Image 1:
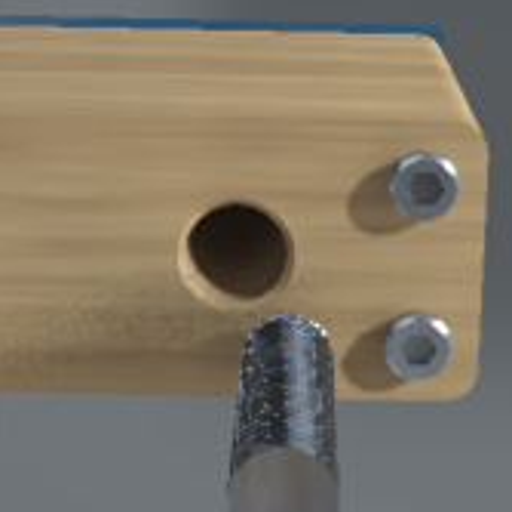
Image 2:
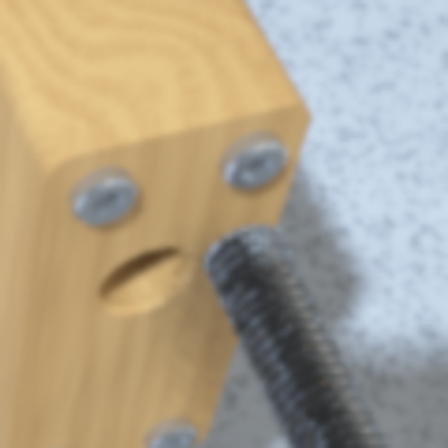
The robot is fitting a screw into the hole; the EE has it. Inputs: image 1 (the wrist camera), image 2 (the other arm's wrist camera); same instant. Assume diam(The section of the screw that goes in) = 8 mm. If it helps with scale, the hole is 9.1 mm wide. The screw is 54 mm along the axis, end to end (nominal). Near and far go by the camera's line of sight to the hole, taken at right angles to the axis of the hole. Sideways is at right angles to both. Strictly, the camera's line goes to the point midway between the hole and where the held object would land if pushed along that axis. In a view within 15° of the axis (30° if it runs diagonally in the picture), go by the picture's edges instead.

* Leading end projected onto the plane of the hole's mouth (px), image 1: (288, 346)
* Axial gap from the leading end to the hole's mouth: 2 mm
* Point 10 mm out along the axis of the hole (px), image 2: (185, 363)
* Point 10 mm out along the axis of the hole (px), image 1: (231, 294)
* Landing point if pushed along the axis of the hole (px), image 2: (231, 232)
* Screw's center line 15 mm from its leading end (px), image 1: (285, 421)
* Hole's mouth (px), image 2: (145, 282)
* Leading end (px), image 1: (287, 354)
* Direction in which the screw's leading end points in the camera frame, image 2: [-0.30, -0.82, 0.48]
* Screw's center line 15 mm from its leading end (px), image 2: (303, 374)
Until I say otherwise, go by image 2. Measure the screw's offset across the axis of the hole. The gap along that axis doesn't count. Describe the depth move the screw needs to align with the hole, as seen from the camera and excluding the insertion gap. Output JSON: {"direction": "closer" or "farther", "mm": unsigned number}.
{"direction": "farther", "mm": 1}
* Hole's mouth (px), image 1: (236, 256)
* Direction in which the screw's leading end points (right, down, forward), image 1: [0.01, -0.20, 0.98]
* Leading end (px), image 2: (240, 248)
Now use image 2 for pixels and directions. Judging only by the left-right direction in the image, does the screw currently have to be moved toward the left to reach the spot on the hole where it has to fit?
Yes
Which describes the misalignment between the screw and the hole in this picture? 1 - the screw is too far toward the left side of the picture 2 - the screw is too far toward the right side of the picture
2
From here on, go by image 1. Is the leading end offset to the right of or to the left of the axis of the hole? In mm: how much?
Right, 5 mm
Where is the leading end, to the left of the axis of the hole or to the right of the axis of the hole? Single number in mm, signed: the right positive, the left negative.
5
